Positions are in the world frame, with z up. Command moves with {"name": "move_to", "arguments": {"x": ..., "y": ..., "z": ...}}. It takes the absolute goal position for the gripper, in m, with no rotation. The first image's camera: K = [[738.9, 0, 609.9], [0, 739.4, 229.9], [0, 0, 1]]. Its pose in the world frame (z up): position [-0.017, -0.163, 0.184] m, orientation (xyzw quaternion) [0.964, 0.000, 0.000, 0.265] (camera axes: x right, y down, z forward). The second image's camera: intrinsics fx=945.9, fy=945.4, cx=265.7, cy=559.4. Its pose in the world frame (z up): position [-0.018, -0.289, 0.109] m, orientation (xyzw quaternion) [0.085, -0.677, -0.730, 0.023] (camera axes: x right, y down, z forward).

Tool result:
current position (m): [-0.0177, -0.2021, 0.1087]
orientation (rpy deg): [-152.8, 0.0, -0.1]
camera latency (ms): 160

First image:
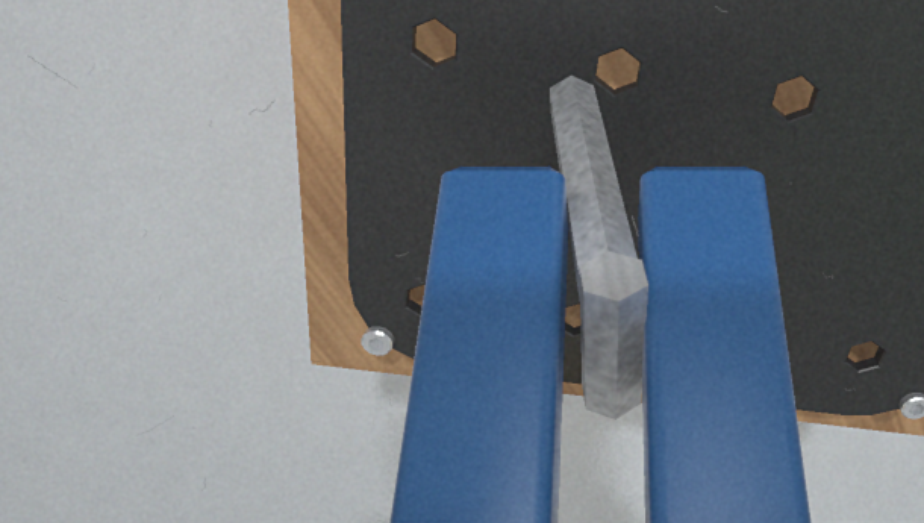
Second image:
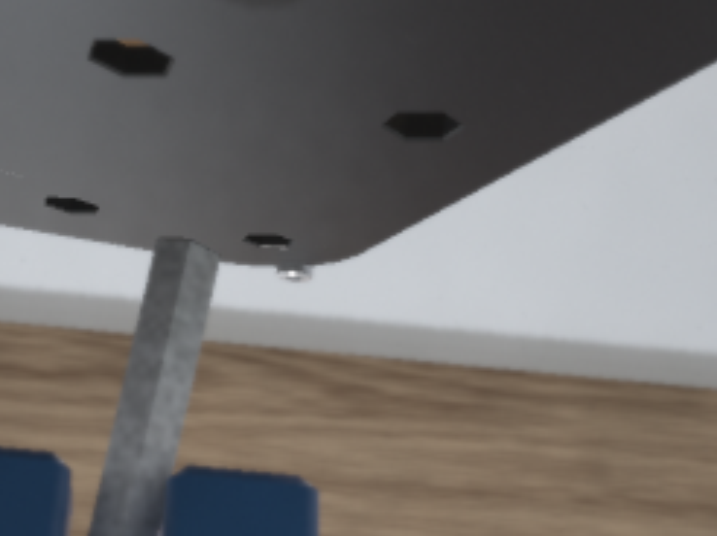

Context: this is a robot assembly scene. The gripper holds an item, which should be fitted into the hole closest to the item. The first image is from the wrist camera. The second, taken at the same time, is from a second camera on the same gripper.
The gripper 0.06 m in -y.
{"name": "move_to", "arguments": {"x": -0.0177, "y": -0.2621, "z": 0.1087}}
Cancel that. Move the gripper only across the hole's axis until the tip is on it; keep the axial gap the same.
{"name": "move_to", "arguments": {"x": -0.0112, "y": -0.2039, "z": 0.1087}}
